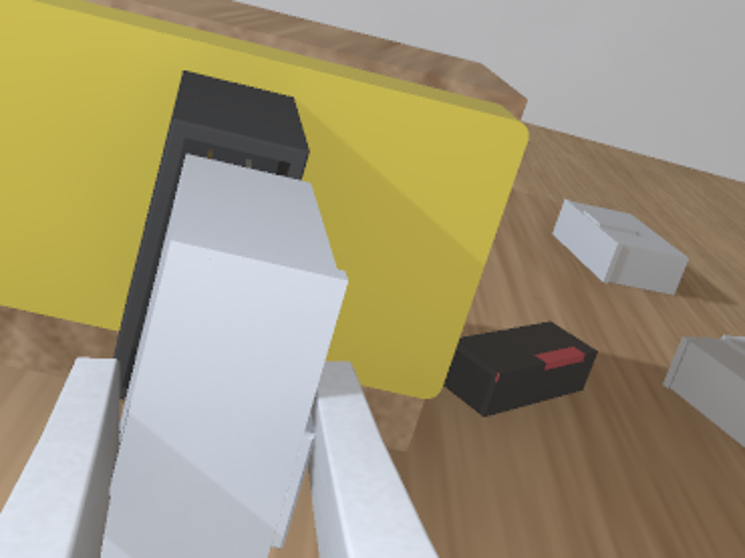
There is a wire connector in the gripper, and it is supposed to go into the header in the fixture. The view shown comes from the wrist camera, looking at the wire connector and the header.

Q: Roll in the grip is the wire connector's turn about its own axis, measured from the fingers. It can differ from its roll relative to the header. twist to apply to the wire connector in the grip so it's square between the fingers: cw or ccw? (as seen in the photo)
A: ccw

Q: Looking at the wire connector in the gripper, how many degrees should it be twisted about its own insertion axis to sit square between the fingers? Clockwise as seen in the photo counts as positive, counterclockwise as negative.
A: -13°

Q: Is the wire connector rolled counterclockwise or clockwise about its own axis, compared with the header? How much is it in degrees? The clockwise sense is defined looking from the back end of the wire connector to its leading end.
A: 0°

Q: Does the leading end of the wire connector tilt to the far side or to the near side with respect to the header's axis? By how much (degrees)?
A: 2° to the far side

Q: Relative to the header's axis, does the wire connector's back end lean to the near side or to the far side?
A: near side

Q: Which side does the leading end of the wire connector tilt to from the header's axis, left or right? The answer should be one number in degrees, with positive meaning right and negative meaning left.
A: 0

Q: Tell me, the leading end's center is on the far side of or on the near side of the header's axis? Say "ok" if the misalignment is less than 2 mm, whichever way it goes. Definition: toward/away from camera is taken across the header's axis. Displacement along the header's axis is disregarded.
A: near side

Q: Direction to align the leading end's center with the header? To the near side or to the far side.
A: far side

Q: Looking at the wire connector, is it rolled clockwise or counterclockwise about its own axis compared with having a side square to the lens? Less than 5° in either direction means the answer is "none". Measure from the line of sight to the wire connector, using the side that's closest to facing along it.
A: clockwise

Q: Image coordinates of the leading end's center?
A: [208, 322]

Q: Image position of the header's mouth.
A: [203, 278]

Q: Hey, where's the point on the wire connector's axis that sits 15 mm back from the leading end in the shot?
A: [205, 391]

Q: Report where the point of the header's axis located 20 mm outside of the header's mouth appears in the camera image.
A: [200, 352]

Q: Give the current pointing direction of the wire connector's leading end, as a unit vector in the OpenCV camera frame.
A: [-0.01, -0.21, 0.98]

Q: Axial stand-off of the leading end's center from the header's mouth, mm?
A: 23 mm

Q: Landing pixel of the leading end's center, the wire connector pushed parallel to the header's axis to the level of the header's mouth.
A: [211, 243]

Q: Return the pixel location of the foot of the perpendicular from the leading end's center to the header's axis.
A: [199, 364]
